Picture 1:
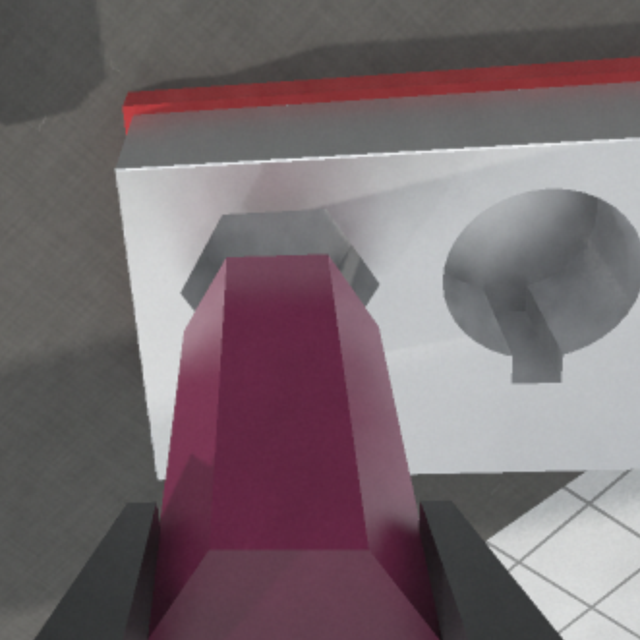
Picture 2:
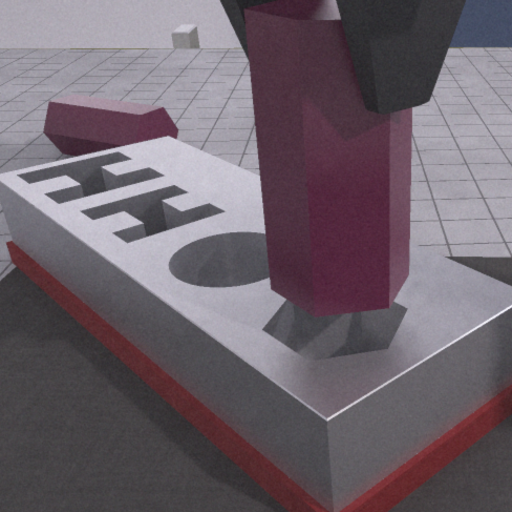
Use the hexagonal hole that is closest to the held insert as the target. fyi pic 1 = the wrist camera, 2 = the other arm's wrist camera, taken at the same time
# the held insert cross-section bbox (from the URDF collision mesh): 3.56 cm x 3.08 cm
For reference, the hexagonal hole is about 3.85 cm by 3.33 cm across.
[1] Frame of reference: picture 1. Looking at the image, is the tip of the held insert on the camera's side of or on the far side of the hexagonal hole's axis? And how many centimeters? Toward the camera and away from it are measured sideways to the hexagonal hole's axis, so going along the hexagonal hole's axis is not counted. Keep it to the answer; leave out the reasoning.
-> Far side, 0.2 cm
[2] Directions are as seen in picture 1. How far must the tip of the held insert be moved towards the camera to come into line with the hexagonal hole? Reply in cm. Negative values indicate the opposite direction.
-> 0.2
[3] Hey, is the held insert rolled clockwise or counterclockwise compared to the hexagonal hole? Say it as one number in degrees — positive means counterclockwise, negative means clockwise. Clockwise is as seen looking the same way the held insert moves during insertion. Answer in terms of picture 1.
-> -1.0
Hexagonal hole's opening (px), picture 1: (278, 288)
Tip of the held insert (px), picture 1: (280, 328)
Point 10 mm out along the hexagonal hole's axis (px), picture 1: (280, 317)
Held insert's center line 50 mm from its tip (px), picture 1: (288, 545)
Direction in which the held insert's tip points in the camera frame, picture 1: [0.08, -0.40, 0.91]
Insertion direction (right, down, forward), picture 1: [0.08, -0.38, 0.92]
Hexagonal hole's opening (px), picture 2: (337, 318)
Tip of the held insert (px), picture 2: (341, 281)
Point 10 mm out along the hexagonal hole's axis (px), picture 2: (335, 285)
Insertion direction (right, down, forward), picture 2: [-0.02, 0.87, 0.49]
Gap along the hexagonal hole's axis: 1.0 cm
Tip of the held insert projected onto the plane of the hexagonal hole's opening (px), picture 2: (343, 315)
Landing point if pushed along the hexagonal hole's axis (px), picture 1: (278, 298)
